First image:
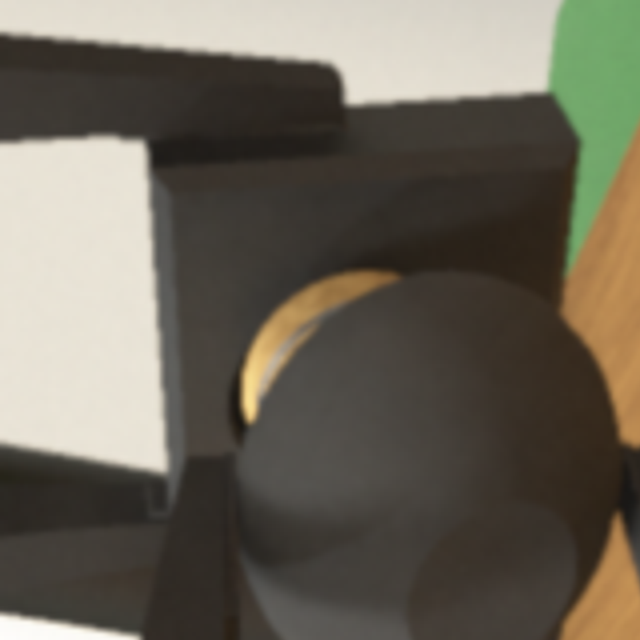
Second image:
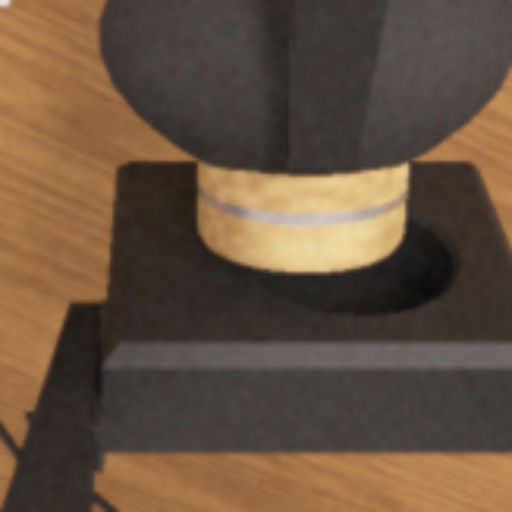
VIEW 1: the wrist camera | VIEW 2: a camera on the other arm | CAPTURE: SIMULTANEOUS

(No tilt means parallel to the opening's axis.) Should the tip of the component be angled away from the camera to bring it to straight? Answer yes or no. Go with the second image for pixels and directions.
yes
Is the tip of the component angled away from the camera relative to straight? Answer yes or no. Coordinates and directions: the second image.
no
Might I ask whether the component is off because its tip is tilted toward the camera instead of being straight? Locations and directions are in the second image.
Yes
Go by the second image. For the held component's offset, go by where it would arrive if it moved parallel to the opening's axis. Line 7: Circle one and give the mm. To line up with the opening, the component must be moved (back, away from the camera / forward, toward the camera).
Back, away from the camera, 1.2 mm
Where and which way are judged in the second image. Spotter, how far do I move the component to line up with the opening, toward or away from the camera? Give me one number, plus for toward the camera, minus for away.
-1.2 mm
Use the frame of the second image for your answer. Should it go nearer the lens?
No
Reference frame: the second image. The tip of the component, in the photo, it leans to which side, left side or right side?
right
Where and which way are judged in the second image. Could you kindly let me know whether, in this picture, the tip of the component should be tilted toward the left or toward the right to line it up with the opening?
The tip should be tilted toward the left.
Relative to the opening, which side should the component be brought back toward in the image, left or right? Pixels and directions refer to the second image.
Right
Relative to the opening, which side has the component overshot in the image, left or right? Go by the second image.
Left
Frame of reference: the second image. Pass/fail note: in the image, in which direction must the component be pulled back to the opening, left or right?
Right
